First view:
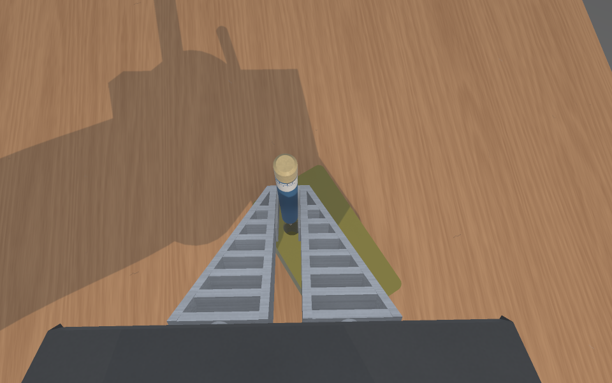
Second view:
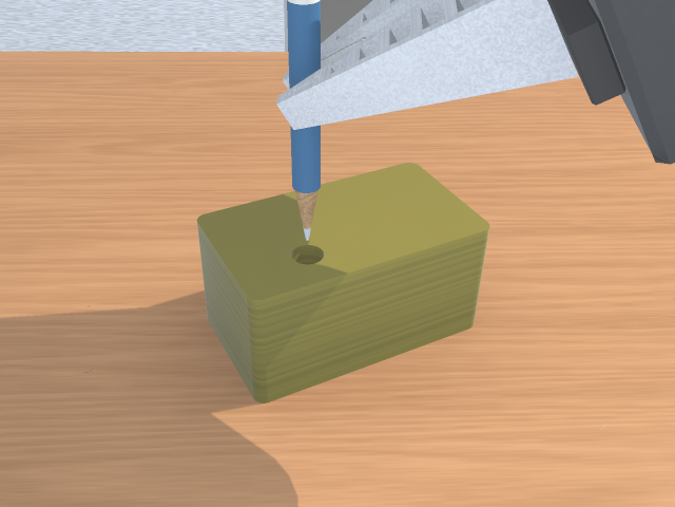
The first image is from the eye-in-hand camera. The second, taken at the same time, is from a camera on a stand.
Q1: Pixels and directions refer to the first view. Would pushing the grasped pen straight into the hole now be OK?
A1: Not yet. Move the grasped pen 0.07 cm to the right. Then push it straight in.
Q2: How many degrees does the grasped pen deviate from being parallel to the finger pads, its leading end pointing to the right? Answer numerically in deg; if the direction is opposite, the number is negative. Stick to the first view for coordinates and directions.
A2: 0
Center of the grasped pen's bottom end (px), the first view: [290, 224]
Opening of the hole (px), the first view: [292, 226]
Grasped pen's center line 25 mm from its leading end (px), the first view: [289, 212]
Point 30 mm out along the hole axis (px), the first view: [292, 213]
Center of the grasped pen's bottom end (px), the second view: [307, 239]
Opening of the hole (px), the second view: [307, 254]
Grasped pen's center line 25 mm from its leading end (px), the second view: [306, 164]
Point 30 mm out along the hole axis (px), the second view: [307, 165]
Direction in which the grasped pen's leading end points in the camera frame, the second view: [-0.01, 0.79, 0.61]
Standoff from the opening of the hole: 0.59 cm
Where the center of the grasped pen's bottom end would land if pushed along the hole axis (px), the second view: [307, 256]
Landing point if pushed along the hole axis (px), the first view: [290, 226]
